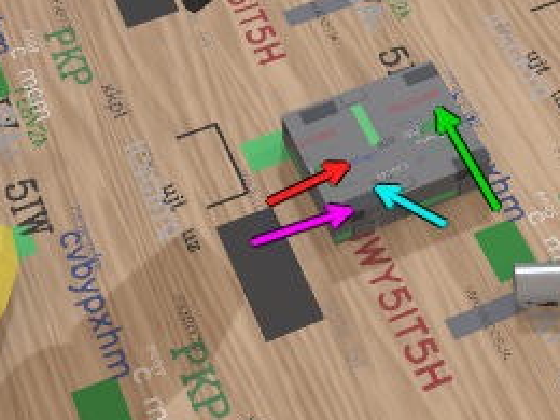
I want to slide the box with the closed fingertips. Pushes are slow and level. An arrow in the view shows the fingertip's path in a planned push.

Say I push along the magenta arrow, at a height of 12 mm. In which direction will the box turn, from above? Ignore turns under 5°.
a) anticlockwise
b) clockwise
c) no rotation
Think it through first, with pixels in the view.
The push goes from (254, 242) to (348, 210).
In the view, it goes mostly right.
The center of mass is at (384, 149).
The push's line passes below the center of mass.
Pushing right, below the center of mass, turns it counterclockwise.
Answer: a
